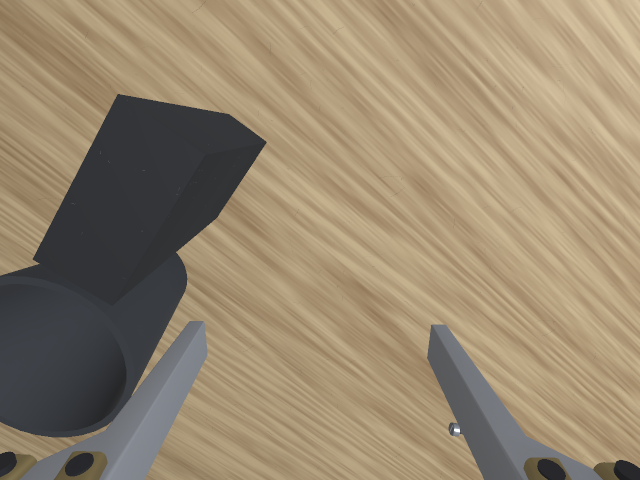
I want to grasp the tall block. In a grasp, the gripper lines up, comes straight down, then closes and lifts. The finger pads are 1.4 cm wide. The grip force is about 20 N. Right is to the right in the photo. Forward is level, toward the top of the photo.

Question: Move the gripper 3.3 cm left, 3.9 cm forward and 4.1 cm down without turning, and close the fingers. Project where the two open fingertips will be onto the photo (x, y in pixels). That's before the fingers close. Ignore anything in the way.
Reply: (150, 207) and (332, 210)

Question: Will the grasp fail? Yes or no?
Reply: Yes
